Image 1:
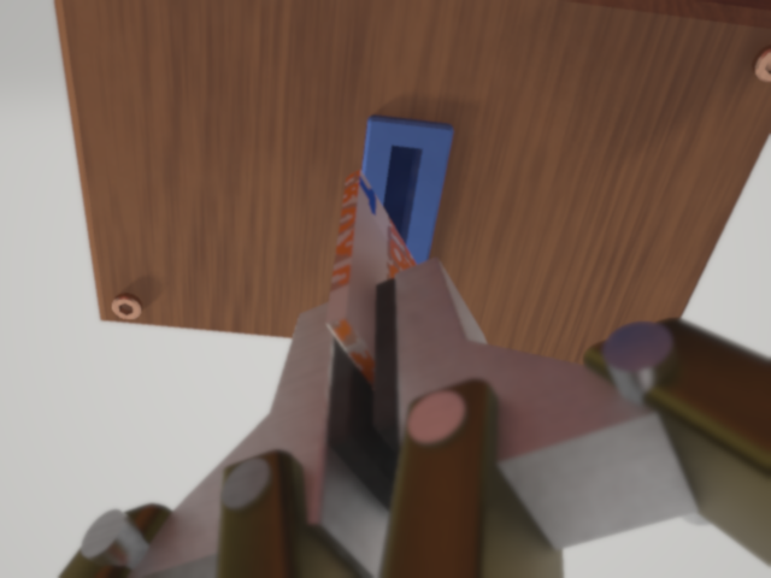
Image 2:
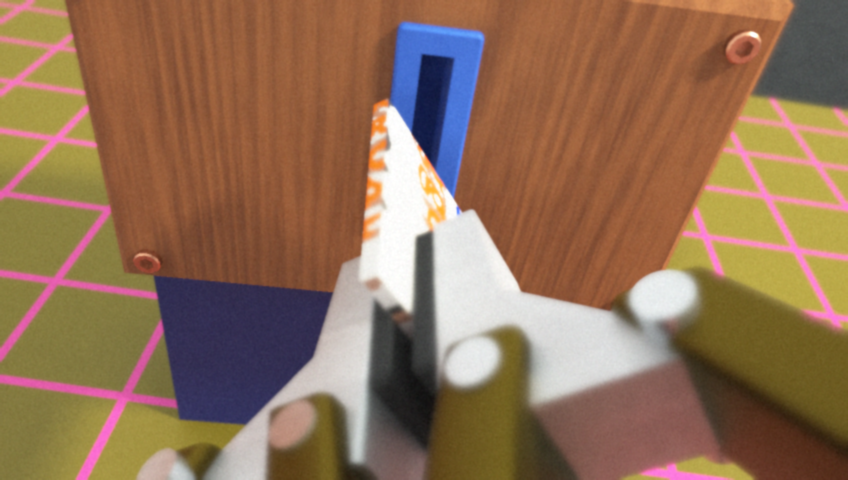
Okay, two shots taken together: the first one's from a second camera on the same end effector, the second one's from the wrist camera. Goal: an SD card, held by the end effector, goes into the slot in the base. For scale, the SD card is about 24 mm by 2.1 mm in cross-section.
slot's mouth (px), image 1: (394, 230)
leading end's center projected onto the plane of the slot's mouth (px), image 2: (424, 147)
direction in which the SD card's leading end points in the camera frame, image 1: [0.01, -0.56, 0.83]
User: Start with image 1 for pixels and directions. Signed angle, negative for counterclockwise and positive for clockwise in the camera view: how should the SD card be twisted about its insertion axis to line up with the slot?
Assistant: 35°
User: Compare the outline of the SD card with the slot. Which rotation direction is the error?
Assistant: Counterclockwise
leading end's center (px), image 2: (424, 167)
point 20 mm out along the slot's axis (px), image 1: (397, 317)
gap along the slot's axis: 5.2 mm
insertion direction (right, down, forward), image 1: [0.00, -0.59, 0.81]
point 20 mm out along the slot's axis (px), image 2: (425, 227)
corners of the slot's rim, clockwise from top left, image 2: (421, 53), (454, 57), (428, 213), (400, 211)
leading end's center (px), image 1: (396, 243)
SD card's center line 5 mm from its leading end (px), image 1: (396, 262)
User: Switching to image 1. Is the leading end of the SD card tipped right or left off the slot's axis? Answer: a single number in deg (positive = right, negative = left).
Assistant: 1
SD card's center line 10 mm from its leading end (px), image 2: (425, 213)
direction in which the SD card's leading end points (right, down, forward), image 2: [-0.01, -0.67, 0.74]
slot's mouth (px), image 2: (425, 140)
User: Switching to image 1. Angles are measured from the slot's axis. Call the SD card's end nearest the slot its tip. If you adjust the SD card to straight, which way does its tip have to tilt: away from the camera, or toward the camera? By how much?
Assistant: Toward the camera, 2 degrees
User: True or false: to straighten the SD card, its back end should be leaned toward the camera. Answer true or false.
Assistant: false
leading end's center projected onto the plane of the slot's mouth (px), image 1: (395, 224)
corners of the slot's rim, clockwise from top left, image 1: (391, 145), (424, 149), (397, 304), (369, 301)
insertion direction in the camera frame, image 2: [0.00, -0.64, 0.77]
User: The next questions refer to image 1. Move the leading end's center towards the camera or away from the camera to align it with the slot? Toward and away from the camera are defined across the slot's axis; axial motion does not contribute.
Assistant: away
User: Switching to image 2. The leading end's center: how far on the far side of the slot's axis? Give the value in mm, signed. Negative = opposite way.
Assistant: 1.2
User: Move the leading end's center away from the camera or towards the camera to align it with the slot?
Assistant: towards
